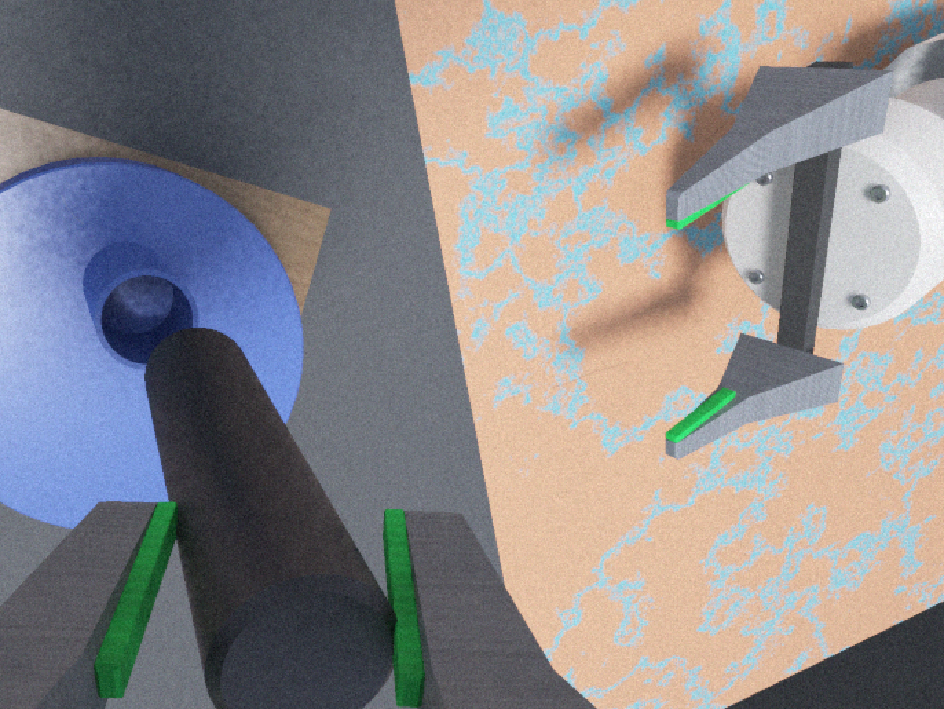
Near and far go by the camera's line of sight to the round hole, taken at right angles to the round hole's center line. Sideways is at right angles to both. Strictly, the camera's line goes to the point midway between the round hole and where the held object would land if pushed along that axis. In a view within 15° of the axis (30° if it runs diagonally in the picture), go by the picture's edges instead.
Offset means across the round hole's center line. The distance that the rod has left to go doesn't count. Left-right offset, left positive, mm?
-2.9 mm

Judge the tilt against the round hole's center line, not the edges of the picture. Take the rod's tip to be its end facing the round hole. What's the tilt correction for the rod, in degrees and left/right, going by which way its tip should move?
4.1° left

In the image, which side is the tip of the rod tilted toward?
Right
